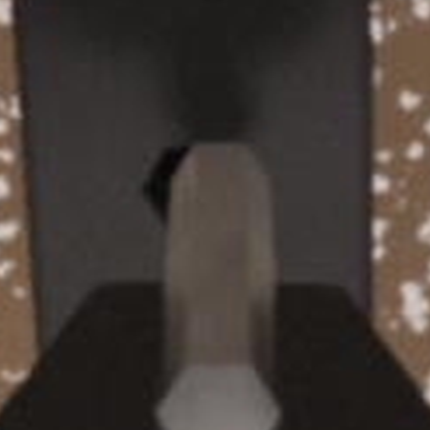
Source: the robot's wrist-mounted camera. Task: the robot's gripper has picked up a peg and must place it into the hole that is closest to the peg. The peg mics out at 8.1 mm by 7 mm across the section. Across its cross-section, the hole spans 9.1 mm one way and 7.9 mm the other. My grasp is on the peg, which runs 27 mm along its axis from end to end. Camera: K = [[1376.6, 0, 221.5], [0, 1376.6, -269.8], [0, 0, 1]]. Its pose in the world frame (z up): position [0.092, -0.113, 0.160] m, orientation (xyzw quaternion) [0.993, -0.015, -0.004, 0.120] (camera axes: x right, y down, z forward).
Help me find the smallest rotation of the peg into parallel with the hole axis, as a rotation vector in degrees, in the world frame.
[0, 0, 0]

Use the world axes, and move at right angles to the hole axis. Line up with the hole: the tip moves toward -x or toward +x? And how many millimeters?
2.6 mm -x

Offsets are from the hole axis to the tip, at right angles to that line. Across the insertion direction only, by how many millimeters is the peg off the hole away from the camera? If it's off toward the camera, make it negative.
-4.6 mm

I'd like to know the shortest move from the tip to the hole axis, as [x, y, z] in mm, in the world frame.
[-2.6, -4.5, 0.0]

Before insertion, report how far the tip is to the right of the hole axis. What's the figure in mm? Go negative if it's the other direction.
2.3

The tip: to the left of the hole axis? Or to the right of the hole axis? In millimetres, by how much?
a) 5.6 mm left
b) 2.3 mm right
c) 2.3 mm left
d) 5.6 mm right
b

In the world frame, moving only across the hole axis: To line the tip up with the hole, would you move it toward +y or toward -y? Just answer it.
-y

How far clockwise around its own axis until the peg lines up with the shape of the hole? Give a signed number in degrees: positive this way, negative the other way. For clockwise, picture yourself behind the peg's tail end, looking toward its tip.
-2

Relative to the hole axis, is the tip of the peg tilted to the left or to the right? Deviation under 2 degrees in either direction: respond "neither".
neither

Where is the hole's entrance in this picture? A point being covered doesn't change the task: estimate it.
(193, 189)

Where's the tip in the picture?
(220, 181)

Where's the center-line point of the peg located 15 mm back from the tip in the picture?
(219, 296)

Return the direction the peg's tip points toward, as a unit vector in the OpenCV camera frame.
[0.00, -0.24, 0.97]

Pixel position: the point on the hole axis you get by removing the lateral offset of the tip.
(191, 230)

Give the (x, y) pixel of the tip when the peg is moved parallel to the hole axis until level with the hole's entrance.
(221, 142)
